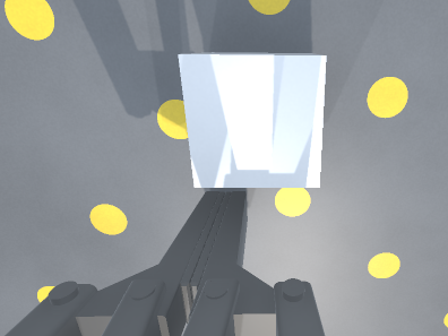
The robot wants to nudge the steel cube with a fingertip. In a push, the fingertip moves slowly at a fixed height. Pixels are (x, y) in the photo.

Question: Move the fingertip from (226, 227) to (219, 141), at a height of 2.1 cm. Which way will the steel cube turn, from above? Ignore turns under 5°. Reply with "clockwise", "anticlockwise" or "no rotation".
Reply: clockwise
